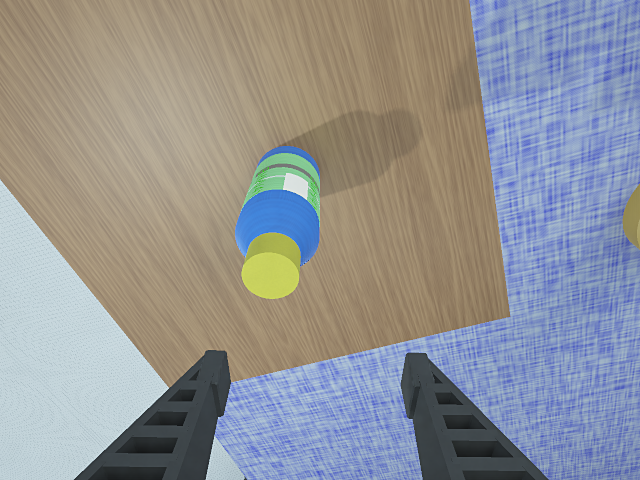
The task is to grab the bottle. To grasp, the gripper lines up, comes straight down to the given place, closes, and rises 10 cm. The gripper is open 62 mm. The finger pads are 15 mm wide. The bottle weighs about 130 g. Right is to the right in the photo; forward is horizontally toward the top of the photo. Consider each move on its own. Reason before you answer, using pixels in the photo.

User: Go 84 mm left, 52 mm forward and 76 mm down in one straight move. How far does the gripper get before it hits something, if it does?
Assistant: Path of the gripper's tip: [316, 368] to [129, 154]
Height above the table: 182 mm to 107 mm
Nothing is in the way.
Answer: All the way

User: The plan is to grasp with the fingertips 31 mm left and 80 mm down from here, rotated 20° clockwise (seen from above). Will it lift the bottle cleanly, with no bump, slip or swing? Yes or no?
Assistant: Open fingertips: [201, 229] and [314, 264]
Their height above the table: 102 mm
Way in: clear.
The fingers overlap it by 21 mm from their tips.
Width at the pads: 30 mm
Once gripped, the pads press on it head-on.
Weight: about 130 g
Center of mass: [282, 209], 0 mm horizontally from the middle of where it's gripped
The pads can hold that.
Answer: Yes

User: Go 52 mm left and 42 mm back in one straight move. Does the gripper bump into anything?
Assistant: Path of the gripper's tip: [316, 368] to [190, 437]
Height above the table: 182 mm to 182 mm
Nothing is in the way.
Answer: No

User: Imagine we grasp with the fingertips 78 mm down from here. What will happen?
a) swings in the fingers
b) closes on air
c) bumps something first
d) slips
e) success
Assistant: Open fingertips: [258, 248] and [377, 250]
Their height above the table: 104 mm
Way in: a finger hits the bottle at [251, 282].
Answer: c

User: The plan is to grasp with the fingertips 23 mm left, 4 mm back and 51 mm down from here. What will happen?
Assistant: Open fingertips: [202, 286] and [334, 288]
Their height above the table: 131 mm
Way in: clear.
Between the pads: nothing. They close 8 mm short of it.
Answer: The fingers miss it, and close on air.
